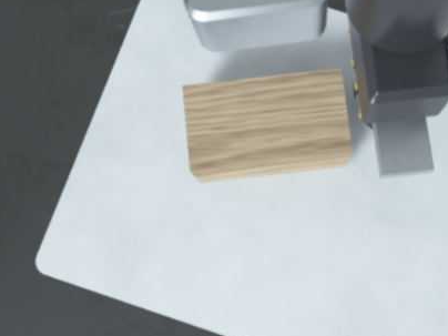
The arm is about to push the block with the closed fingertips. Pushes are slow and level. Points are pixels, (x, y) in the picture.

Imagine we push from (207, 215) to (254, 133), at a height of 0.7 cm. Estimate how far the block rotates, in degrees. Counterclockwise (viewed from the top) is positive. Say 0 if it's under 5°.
-34

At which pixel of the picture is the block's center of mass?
(268, 127)

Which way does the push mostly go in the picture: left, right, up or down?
up
